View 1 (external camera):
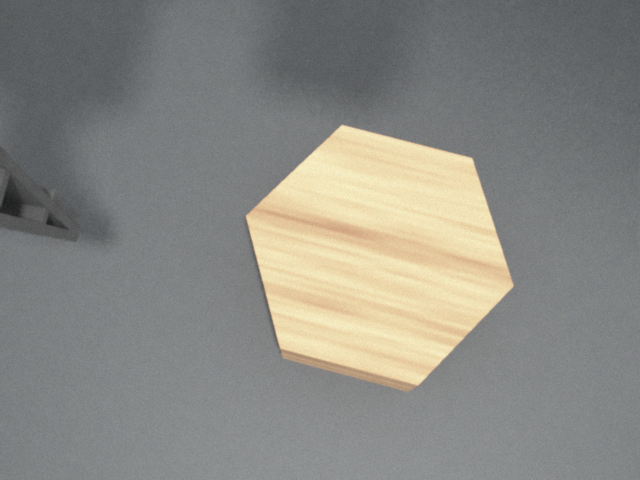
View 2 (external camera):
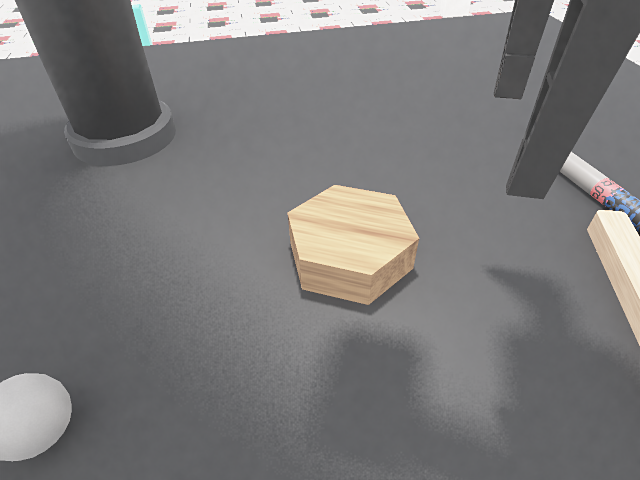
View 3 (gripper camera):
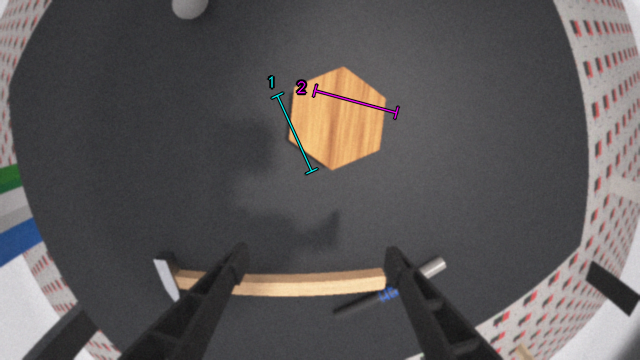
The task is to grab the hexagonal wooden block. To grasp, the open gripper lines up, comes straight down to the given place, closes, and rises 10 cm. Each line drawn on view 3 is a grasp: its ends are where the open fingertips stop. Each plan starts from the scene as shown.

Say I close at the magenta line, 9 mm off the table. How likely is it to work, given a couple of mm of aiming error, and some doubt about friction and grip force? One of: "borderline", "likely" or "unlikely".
unlikely

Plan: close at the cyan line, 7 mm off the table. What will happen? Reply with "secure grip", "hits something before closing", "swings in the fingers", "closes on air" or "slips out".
slips out

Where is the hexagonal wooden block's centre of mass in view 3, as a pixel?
(336, 118)
